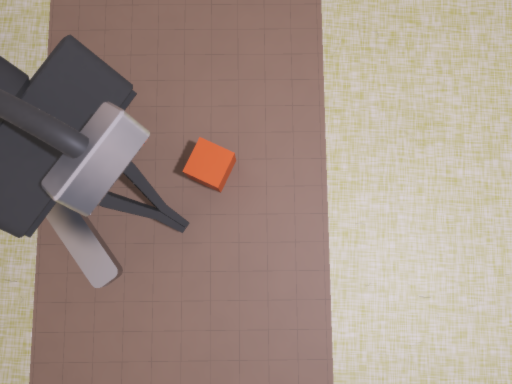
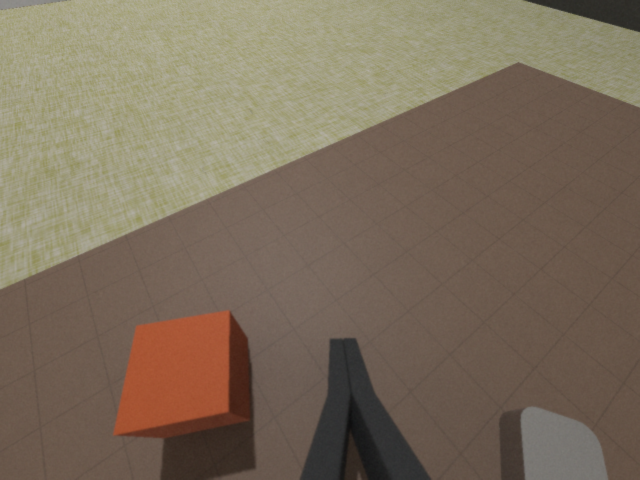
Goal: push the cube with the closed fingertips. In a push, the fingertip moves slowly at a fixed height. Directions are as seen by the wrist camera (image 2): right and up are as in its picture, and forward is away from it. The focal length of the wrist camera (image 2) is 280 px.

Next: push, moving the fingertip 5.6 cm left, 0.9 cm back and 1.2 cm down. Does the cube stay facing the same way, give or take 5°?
No

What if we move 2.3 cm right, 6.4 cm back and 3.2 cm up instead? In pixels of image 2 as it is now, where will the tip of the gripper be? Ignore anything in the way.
(505, 322)
